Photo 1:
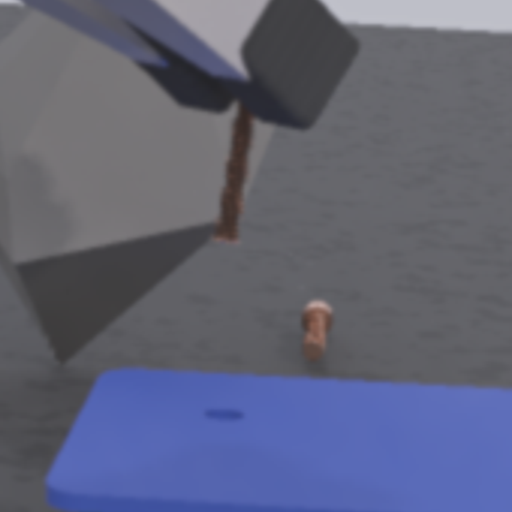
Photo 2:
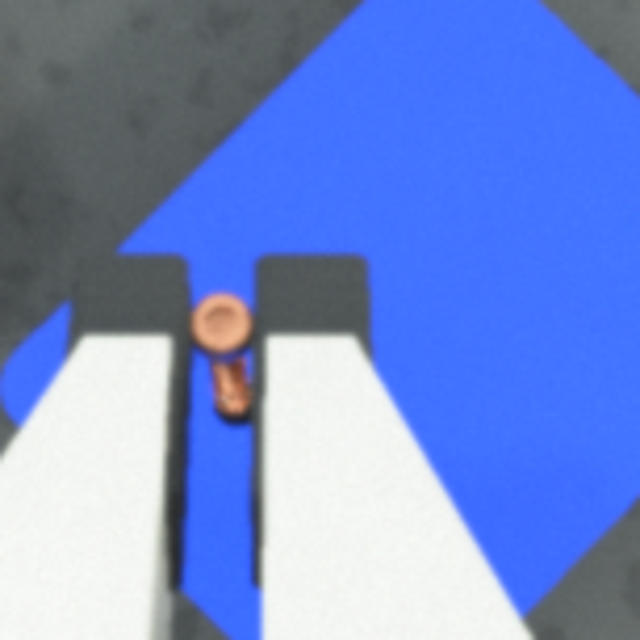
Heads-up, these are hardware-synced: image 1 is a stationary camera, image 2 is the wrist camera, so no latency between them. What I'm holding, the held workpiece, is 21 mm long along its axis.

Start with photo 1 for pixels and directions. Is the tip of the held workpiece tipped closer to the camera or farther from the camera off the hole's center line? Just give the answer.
closer

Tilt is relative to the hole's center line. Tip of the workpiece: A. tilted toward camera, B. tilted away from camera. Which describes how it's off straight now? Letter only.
A

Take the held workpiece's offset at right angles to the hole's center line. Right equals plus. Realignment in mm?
0.6 mm

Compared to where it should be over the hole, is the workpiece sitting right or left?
left

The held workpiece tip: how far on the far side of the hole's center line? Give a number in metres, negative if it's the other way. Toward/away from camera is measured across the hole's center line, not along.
-0.0006

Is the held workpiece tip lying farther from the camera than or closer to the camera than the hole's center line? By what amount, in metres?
closer, 0.0006 m

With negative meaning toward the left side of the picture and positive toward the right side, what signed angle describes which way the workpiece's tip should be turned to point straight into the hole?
+7°

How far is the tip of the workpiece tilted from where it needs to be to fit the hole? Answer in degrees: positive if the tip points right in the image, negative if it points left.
-7°
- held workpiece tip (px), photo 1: [225, 241]
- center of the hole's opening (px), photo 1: [224, 414]
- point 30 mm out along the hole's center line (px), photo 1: [235, 137]
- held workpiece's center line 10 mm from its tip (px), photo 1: [240, 147]
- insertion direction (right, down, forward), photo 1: [-0.02, 0.96, 0.27]
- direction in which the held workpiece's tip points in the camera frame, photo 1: [-0.15, 0.98, 0.16]
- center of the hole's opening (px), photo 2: [237, 404]
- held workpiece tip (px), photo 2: [232, 395]
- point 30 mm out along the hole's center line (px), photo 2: [227, 371]
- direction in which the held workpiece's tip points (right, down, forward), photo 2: [0.01, 0.26, 0.96]
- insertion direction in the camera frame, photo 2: [0.00, 0.10, 0.99]
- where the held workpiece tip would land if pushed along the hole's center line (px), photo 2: [237, 413]
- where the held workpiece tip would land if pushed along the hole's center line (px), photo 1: [218, 415]

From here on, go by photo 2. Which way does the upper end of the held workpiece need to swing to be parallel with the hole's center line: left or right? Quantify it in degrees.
right, 1°
